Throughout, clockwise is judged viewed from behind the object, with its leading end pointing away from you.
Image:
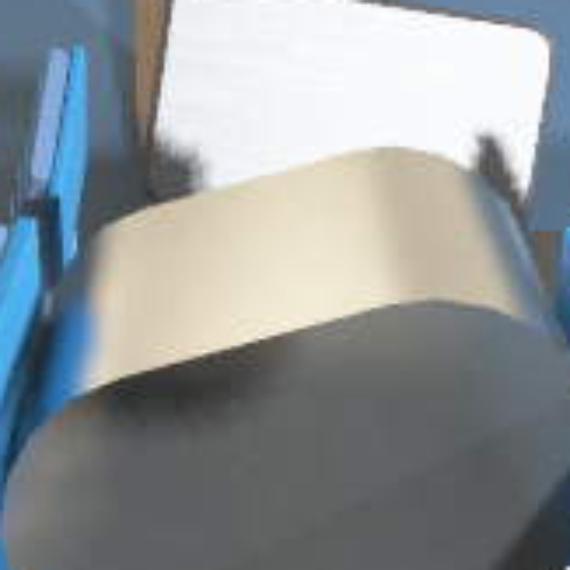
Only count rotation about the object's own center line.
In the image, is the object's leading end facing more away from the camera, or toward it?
away

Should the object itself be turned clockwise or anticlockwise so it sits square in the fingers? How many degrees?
clockwise, 17°
